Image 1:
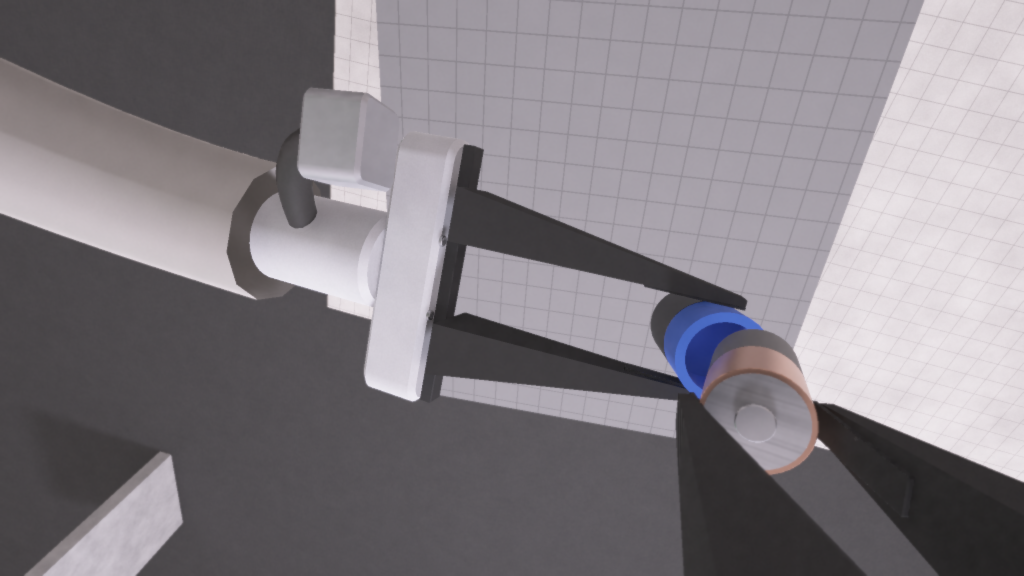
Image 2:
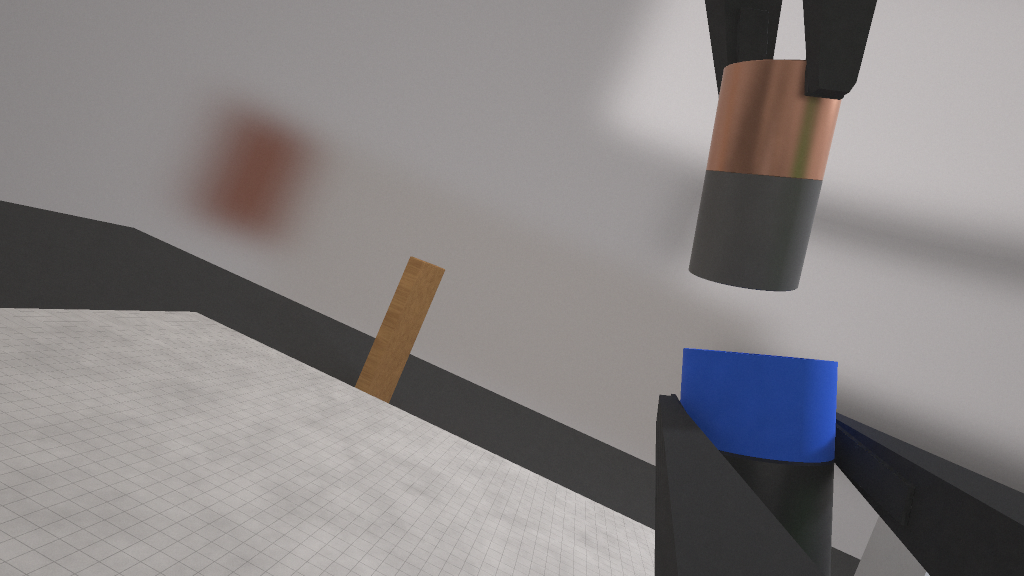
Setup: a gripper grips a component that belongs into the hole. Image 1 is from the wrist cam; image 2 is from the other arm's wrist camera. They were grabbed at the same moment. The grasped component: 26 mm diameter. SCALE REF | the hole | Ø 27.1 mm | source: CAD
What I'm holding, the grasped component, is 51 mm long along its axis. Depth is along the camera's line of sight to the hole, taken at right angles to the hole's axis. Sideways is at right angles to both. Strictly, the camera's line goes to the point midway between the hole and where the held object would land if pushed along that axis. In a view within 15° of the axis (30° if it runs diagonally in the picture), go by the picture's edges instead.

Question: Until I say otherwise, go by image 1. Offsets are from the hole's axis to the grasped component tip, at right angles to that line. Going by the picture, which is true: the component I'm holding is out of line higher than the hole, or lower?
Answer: higher
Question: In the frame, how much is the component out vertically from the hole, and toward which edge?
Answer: 2.7 mm, toward the top edge
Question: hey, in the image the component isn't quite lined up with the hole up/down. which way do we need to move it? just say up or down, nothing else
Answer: down
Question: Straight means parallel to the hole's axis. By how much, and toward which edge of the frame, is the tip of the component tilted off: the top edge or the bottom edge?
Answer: 2° toward the bottom edge
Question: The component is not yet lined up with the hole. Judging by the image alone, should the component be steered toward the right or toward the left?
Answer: Toward the left
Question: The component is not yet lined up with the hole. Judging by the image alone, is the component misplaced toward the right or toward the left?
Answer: Toward the right
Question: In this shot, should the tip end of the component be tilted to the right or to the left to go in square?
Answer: It should be tilted to the left.
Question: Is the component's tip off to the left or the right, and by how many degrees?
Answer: The right, 19°
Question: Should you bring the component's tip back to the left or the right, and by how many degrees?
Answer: The left, 19°
